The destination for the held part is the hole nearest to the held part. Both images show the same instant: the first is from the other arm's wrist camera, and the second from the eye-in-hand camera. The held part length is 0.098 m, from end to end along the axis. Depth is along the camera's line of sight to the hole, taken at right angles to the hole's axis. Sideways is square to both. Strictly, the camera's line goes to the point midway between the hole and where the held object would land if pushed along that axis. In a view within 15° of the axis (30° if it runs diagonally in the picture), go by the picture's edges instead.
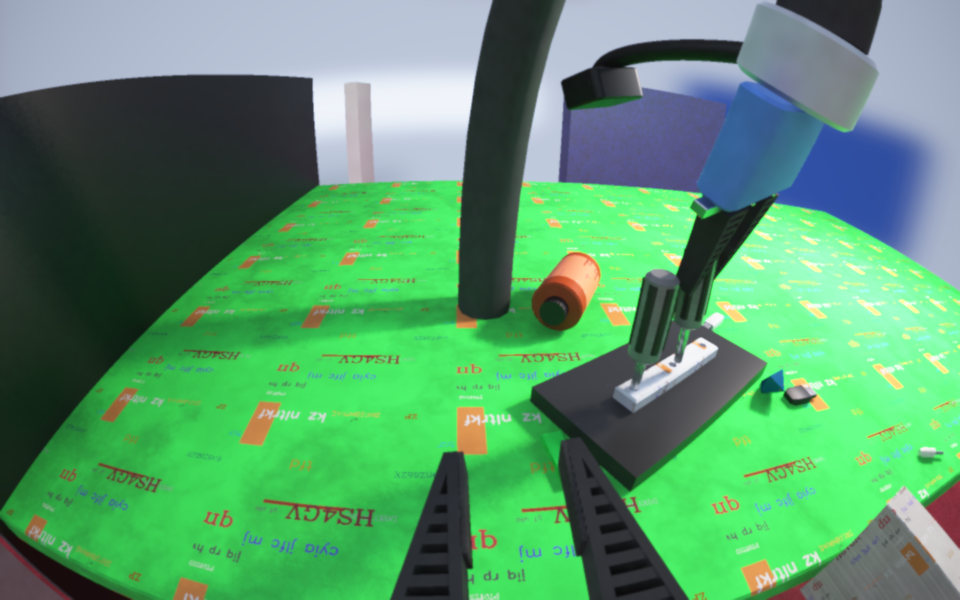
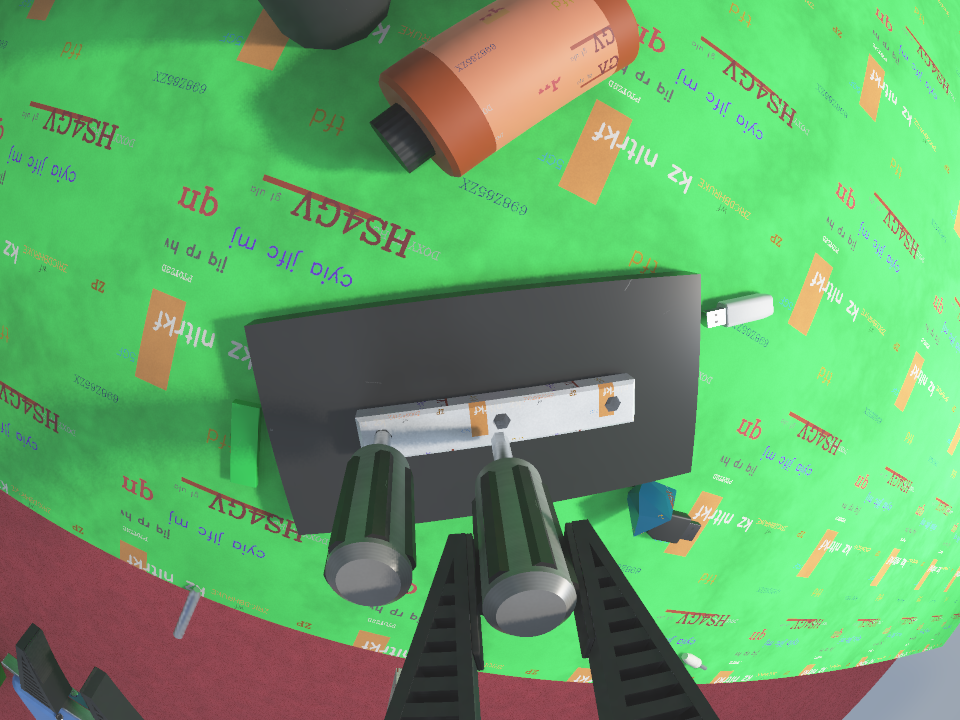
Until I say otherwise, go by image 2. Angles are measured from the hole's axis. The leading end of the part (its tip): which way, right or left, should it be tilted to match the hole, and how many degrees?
Left, 5°
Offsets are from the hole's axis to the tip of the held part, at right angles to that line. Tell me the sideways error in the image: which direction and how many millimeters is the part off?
Left, 4 mm
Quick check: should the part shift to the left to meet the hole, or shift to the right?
It should shift to the right.
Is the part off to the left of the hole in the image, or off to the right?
It's off to the left.
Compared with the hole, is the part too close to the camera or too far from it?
Too far
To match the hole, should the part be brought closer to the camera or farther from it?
Closer
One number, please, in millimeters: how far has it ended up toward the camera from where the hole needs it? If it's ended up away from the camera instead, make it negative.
-4 mm
